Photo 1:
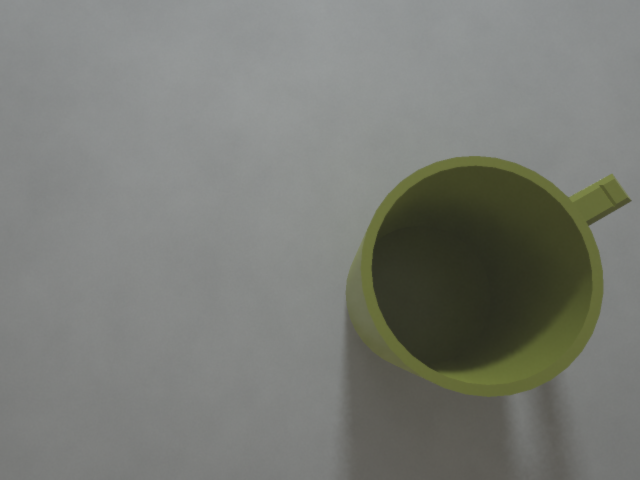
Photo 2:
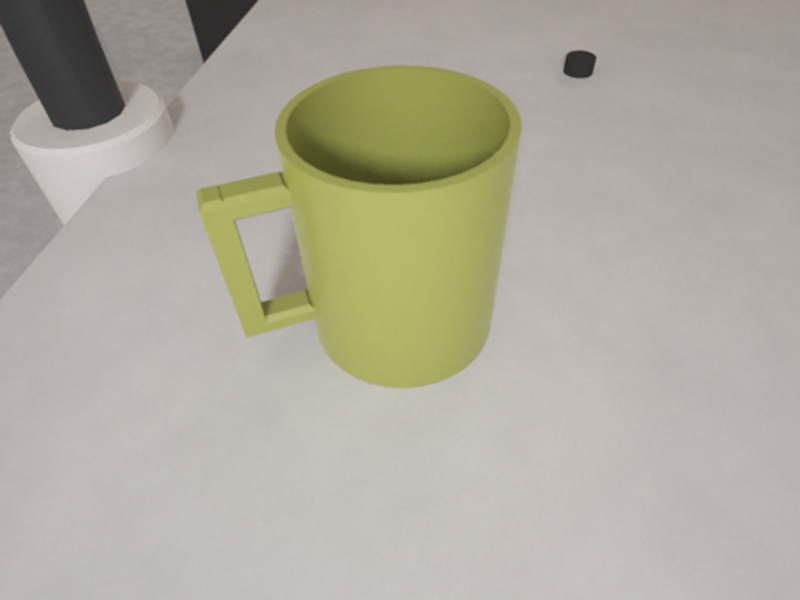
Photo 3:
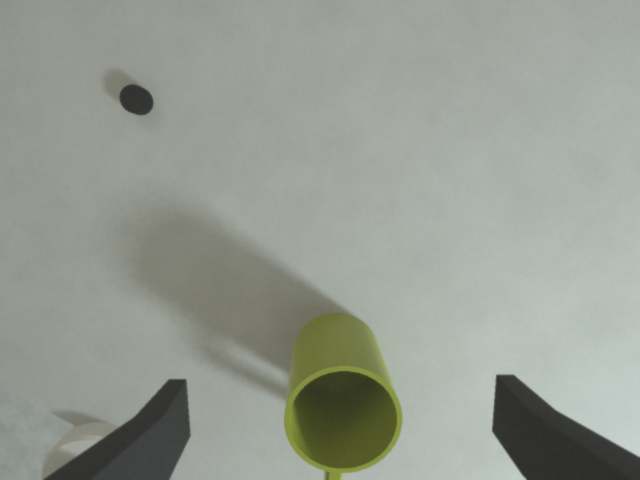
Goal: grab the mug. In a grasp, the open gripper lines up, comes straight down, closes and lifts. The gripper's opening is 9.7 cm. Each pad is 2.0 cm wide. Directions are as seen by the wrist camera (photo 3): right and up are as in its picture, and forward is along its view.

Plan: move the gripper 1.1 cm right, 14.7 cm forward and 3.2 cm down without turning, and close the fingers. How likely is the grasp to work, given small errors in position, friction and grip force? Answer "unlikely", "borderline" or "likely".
borderline

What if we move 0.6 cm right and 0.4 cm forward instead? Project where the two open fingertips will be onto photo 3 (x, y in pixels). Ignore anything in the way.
(210, 402) and (505, 398)

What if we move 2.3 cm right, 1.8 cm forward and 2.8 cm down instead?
(268, 463) and (533, 459)

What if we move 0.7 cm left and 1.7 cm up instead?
(166, 354) and (471, 350)
